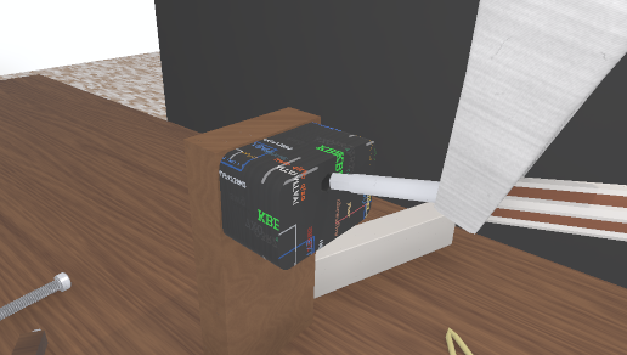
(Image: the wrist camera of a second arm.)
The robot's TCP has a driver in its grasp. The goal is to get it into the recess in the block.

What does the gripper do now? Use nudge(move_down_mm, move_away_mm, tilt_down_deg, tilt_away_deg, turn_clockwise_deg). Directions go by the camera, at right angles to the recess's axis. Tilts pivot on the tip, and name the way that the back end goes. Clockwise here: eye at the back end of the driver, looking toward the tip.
nudge(1.8, 0.9, 13, 0, 5)
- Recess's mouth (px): [327, 183]
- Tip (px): [333, 181]
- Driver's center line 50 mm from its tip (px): [449, 193]
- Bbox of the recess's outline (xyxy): [322, 174, 333, 191]
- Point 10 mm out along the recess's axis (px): [346, 190]
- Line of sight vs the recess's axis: 56.8 degrees
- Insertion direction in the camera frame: [-0.74, -0.28, 0.61]
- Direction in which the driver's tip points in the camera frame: [-0.81, -0.06, 0.58]
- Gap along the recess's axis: 2.8 mm
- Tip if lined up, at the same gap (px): [332, 185]
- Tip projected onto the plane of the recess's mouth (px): [328, 179]
